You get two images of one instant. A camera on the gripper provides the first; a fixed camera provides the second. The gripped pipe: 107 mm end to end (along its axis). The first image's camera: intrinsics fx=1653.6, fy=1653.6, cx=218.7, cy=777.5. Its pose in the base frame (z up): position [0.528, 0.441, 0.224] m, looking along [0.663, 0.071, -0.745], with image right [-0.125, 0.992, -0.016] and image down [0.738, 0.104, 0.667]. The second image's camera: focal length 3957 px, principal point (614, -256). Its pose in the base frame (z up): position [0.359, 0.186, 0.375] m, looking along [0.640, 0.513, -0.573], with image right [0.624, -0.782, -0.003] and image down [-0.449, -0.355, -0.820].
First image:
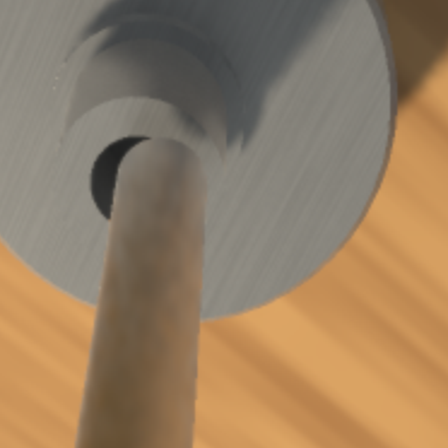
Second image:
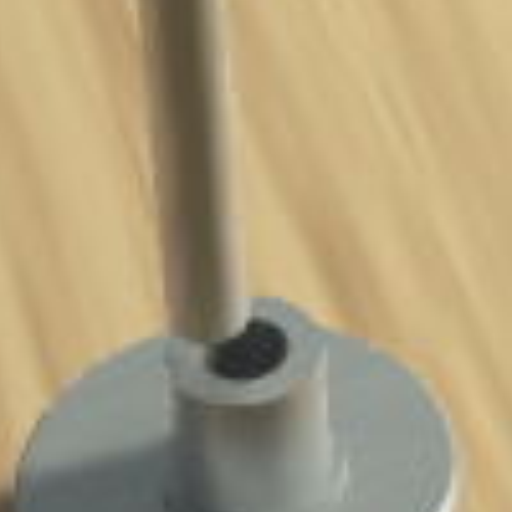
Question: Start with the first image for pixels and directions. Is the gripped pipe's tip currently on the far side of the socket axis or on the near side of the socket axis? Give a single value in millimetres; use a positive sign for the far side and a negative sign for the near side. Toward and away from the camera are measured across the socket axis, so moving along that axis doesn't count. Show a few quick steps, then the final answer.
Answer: The first image: tip at (162, 183), socket at (138, 185)
The second image: tip at (207, 316), socket at (243, 348)
Let g be the gap along the axis, d the offset away from the first image's camera, and s the offset to the right in the first image
s ≈ 2.5 mm
In the first image it looks -0.6 mm out along the axis: 0.38 g + 0.92 d - 0.02 s = -0.6
In the second image it looks 4.2 mm out along the axis: 0.73 g + 0.47 d + 0.5 s = 4.2
Solving: g = 6.0 mm, d = -3.1 mm
Final answer: -3.1
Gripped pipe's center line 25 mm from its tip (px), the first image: (151, 287)
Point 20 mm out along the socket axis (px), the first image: (128, 263)
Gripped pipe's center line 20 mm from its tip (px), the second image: (196, 189)
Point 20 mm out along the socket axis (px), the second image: (233, 223)
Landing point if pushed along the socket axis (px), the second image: (210, 353)
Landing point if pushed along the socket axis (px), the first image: (164, 161)
